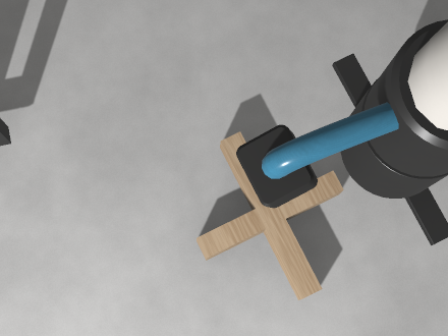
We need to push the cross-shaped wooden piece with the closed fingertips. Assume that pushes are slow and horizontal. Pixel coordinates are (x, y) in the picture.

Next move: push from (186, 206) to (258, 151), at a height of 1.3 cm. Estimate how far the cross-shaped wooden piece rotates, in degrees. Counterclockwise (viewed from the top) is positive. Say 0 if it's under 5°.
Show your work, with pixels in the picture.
In the picture, it goes mostly right.
The center of mass is at (269, 215).
The push's line passes above the center of mass.
Pushing right, above the center of mass, turns it clockwise.
Answer: -24
